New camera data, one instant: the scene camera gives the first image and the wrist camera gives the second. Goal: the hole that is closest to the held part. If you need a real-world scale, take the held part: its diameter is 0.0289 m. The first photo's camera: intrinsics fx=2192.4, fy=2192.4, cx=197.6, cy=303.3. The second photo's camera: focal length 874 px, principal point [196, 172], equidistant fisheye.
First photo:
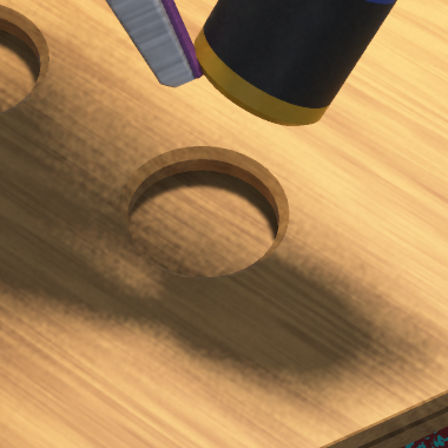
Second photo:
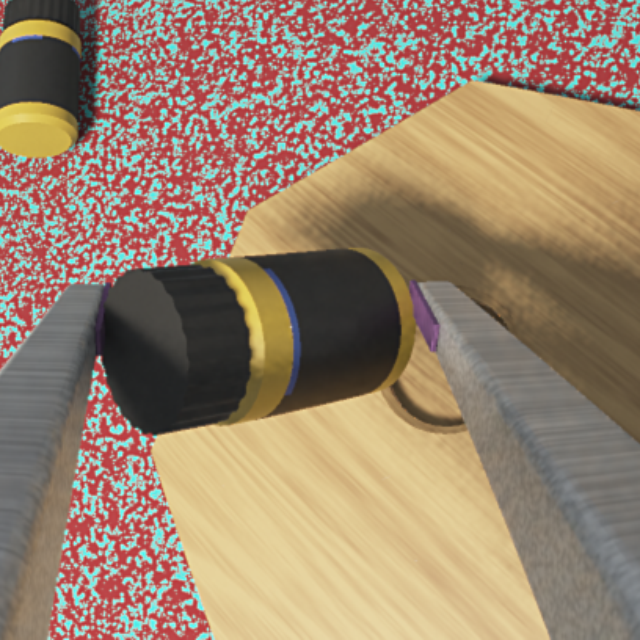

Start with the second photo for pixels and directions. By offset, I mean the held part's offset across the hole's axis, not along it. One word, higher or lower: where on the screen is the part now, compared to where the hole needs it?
higher
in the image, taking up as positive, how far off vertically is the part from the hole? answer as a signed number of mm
+1.6 mm
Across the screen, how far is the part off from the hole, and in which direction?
8.6 mm to the left
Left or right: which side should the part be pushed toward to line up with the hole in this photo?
right
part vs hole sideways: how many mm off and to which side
8.6 mm, left
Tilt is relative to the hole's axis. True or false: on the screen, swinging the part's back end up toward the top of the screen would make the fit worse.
False
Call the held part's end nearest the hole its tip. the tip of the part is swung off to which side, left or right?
right
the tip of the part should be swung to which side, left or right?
left
